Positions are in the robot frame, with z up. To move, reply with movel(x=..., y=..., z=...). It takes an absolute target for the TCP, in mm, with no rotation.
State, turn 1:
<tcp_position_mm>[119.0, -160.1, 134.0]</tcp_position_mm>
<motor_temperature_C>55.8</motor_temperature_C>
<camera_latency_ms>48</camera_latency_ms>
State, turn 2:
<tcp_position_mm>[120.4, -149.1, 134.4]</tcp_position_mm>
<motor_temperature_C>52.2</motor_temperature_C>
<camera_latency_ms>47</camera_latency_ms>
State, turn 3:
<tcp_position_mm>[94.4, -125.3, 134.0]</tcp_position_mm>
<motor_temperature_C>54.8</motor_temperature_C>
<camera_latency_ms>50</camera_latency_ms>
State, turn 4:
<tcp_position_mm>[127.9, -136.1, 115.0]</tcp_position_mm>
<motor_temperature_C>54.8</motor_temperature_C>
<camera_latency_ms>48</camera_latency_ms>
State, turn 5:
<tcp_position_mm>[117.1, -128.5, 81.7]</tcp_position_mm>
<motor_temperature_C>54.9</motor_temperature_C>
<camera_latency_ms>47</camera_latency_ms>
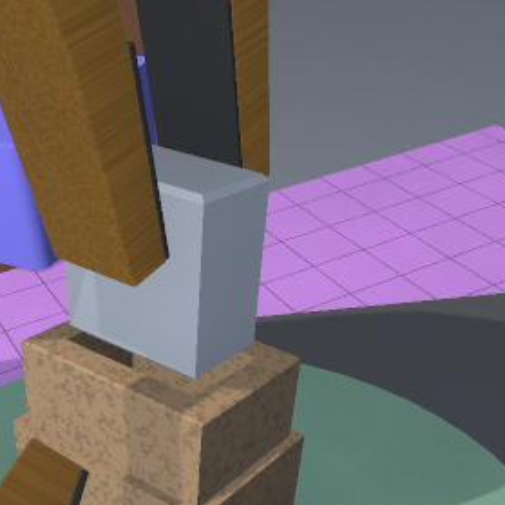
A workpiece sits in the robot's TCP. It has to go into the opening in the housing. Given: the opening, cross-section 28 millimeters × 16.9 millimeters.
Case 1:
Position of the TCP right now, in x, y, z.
[117.1, -128.5, 81.7]
